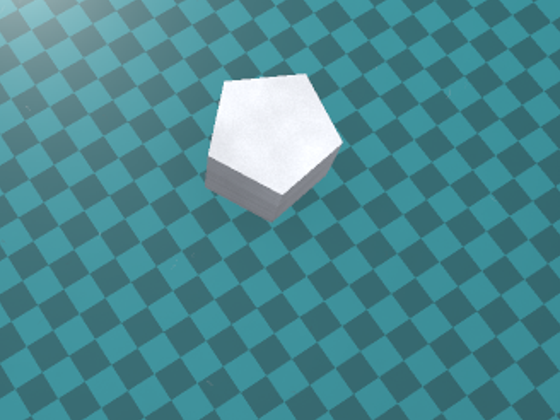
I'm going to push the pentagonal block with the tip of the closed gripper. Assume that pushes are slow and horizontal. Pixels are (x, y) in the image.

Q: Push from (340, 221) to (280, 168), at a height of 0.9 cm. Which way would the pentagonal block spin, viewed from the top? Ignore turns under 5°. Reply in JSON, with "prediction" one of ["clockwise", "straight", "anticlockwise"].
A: {"prediction": "straight"}
